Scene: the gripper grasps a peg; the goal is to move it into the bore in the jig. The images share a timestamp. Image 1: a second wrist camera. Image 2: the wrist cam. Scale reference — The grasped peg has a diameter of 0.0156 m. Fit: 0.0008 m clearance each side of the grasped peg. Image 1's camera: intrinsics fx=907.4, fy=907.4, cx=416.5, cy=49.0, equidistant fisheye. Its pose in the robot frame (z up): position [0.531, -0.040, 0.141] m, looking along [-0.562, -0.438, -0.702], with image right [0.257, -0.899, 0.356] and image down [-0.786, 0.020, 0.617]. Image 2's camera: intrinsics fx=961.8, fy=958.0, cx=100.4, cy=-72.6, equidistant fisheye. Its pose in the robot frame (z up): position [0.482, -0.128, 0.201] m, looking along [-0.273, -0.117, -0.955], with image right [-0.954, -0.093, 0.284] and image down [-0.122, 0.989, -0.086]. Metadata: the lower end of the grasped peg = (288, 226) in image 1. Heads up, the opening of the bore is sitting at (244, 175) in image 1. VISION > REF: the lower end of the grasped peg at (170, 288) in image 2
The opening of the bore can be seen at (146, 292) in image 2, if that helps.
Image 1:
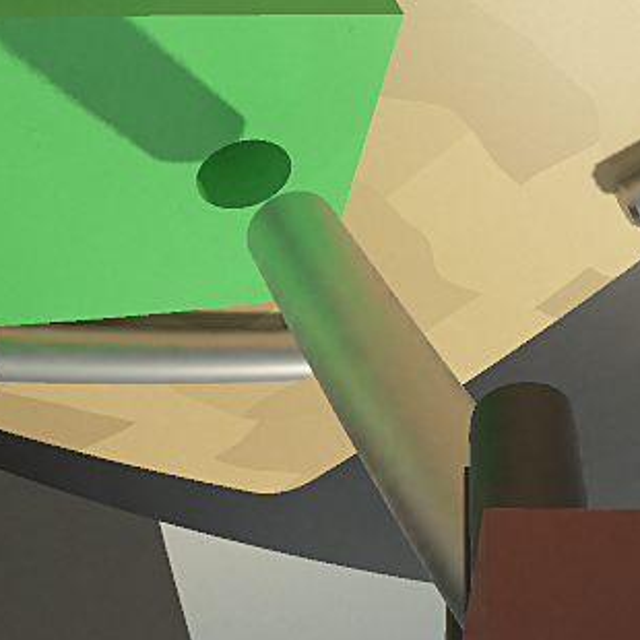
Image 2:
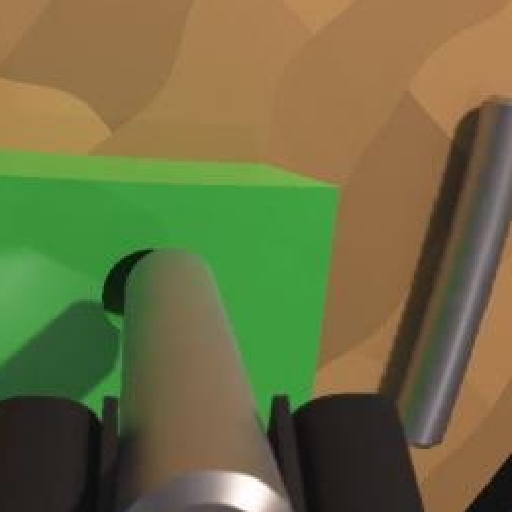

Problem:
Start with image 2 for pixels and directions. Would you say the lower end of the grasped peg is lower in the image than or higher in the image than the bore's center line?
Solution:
Higher
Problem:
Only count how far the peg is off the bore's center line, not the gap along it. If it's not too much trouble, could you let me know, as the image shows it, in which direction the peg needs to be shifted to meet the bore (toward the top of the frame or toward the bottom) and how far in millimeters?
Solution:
Toward the bottom of the frame, 4.5 mm
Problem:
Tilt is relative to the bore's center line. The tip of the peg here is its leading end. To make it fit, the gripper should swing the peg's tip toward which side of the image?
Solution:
Left
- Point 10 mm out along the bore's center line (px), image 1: (257, 218)
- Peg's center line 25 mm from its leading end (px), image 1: (341, 311)
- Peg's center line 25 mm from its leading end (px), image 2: (176, 329)
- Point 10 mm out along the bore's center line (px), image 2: (165, 307)
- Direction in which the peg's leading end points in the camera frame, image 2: [0.04, 0.12, 0.99]
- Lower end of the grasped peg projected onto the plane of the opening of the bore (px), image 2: (146, 270)
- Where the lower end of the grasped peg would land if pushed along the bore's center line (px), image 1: (269, 171)
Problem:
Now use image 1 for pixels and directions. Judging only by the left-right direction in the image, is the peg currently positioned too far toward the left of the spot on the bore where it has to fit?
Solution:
No
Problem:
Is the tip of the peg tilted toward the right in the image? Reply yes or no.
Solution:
no
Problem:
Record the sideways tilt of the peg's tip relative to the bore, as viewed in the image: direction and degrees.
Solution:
Left, 6.4°
